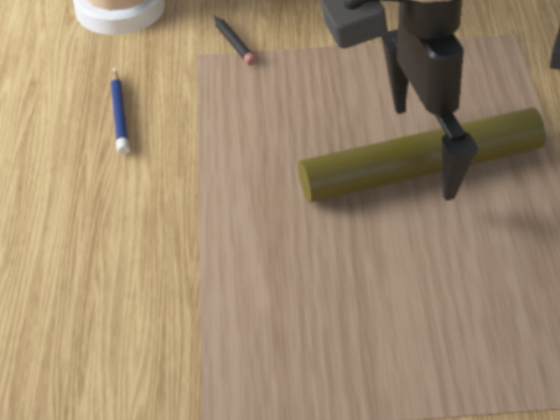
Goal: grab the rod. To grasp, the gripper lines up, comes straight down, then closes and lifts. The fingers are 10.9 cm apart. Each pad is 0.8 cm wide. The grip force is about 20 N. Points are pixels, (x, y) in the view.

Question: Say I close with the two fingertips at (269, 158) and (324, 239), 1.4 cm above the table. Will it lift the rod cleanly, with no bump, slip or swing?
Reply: No.
